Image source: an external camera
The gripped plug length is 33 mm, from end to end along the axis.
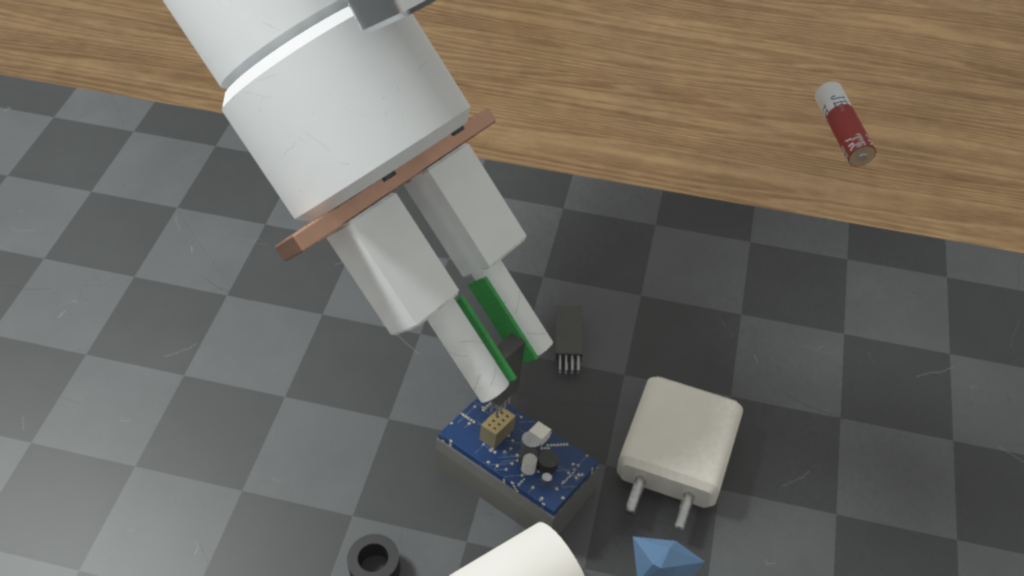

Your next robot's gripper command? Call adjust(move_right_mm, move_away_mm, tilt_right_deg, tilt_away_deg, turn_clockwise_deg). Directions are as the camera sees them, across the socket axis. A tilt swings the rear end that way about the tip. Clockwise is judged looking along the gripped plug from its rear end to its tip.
adjust(0.0, 0.0, 0, 0, 0)
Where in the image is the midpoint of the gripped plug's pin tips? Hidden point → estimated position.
(500, 407)
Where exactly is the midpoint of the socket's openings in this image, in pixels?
(498, 420)
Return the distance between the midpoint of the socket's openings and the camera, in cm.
39.4 cm
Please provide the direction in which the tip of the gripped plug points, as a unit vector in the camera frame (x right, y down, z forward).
[-0.10, 0.72, 0.68]
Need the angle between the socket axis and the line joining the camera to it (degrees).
40°
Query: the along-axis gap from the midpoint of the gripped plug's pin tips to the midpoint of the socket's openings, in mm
8 mm
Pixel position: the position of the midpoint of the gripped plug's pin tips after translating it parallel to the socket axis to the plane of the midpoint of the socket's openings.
(498, 420)
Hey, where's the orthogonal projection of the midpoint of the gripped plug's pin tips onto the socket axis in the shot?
(500, 407)
